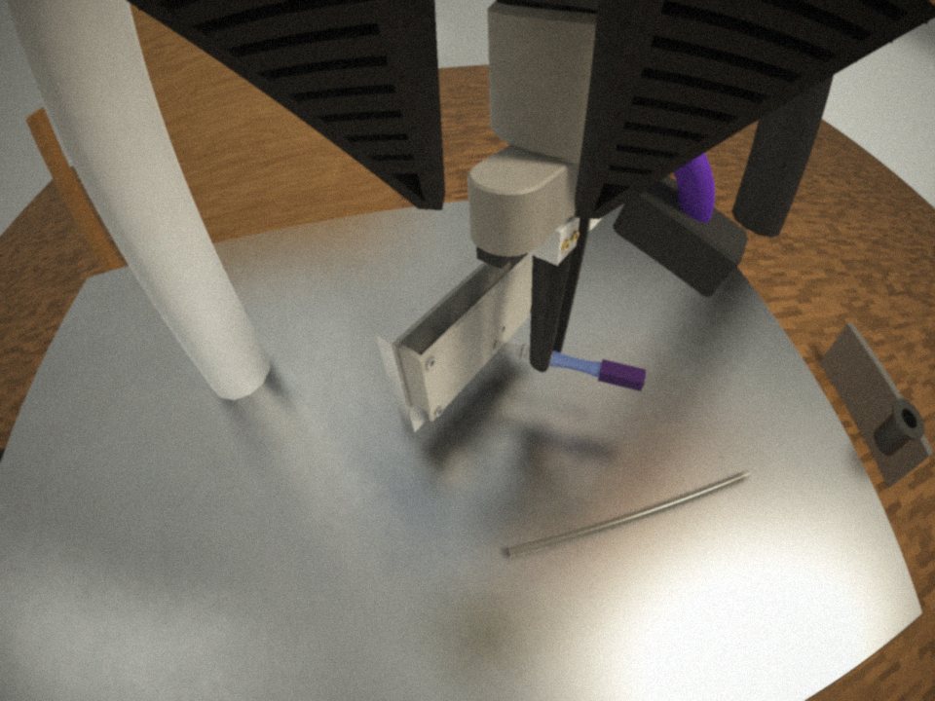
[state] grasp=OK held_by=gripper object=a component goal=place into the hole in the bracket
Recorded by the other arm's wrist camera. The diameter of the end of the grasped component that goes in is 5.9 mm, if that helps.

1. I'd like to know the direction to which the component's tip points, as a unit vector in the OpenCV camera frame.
[-0.94, -0.23, 0.23]

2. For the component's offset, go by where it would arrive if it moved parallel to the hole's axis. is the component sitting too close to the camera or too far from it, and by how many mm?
too close to the camera, 6.6 mm

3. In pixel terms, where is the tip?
(494, 344)

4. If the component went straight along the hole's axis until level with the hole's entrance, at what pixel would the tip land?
(491, 342)

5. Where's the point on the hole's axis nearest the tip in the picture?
(505, 332)

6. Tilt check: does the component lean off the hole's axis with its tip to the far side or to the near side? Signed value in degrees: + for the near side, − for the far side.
11.5

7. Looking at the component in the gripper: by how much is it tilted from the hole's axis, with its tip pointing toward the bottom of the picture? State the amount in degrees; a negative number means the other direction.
14.2
